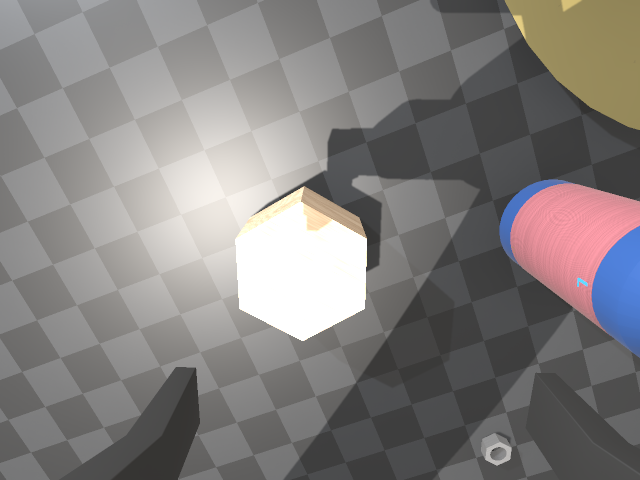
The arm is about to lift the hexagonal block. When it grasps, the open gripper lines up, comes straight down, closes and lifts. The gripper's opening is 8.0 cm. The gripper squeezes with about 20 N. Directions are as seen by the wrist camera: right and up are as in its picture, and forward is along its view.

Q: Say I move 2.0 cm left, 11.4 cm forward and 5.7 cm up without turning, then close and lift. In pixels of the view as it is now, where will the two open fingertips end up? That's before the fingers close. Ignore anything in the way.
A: [222, 201] and [381, 204]

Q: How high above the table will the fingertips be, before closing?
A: 2.4 cm

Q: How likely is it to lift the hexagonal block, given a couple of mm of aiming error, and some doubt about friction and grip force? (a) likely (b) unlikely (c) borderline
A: b
